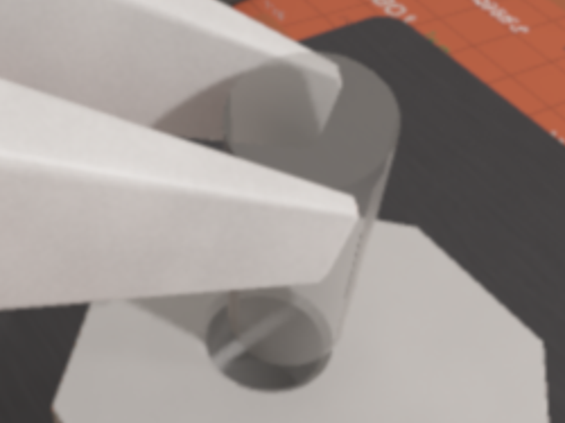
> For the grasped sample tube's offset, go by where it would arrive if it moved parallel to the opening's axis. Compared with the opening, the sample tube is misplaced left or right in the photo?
Right
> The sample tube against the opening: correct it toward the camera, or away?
toward the camera
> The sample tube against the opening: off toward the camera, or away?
away
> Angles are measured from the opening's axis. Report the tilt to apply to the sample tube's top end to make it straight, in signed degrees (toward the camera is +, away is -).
-12°
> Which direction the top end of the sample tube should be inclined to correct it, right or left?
It should be inclined to the right.
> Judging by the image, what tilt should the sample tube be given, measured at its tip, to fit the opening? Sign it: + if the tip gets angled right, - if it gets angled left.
-3°
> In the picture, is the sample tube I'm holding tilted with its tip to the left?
No
